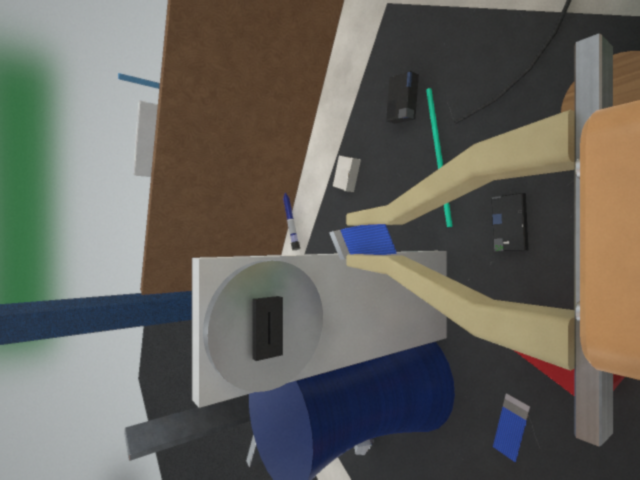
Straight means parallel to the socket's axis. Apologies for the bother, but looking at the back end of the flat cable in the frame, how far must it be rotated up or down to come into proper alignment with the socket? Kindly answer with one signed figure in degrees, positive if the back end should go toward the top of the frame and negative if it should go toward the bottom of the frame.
-5°

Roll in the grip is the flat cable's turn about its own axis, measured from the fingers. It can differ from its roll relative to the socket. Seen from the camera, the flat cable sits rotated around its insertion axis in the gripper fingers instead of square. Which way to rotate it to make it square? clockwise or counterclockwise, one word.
clockwise

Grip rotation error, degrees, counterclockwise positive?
+23°

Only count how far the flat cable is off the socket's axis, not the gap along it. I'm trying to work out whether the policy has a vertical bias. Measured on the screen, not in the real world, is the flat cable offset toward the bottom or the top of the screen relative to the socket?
Top

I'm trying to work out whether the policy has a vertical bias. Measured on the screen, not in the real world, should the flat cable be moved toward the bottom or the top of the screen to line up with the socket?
Bottom

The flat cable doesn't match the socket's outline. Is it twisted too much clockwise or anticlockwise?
anticlockwise

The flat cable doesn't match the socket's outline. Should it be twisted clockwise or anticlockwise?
clockwise

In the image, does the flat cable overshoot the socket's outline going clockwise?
No.

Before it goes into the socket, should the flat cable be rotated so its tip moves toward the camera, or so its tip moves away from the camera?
It should be rotated so its tip moves toward the camera.

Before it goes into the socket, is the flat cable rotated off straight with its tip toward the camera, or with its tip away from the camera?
It's rotated with its tip away from the camera.

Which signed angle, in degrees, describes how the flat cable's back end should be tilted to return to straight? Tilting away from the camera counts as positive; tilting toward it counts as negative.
+7°

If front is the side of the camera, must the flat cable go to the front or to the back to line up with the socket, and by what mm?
To the front, 23.8 mm.

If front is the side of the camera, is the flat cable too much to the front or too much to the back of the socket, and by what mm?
Too much to the back, 23.8 mm.
